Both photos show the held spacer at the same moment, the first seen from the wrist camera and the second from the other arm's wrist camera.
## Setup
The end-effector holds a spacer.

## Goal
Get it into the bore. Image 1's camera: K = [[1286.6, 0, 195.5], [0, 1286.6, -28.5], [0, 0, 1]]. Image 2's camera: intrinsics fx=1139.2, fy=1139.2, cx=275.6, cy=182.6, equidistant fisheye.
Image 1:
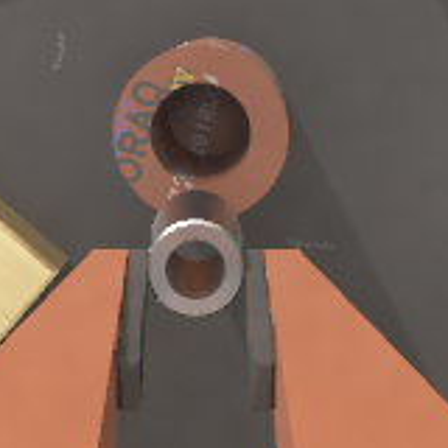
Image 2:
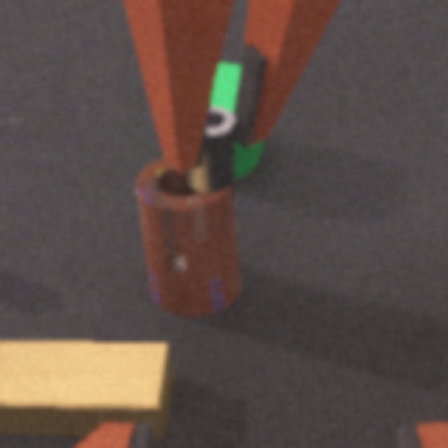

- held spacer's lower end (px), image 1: (196, 234)
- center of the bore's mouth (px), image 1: (200, 133)
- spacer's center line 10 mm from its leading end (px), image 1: (196, 258)
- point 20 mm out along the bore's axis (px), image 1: (190, 153)
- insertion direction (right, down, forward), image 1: [0.05, 0.02, 1.00]
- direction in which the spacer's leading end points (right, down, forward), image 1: [0.01, -0.05, 1.00]
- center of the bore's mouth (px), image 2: (184, 180)
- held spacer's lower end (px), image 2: (210, 177)
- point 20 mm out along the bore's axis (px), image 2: (175, 100)
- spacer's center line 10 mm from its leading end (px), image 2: (210, 137)
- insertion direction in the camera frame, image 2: [0.04, 0.81, 0.58]
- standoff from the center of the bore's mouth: 6.4 mm
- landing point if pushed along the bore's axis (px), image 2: (212, 203)
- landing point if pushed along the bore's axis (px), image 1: (199, 224)

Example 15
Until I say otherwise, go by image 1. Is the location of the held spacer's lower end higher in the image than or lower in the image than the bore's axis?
lower

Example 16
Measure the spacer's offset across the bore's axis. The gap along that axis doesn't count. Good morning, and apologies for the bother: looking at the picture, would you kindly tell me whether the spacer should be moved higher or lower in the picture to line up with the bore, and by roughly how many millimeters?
Higher, by 10.5 mm

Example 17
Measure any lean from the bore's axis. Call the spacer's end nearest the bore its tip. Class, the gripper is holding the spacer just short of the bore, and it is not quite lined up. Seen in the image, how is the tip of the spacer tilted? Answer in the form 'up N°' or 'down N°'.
up 4°

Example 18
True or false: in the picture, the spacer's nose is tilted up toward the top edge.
True

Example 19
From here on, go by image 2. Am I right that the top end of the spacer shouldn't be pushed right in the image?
Yes

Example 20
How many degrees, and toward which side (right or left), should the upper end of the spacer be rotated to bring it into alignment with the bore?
4° to the left
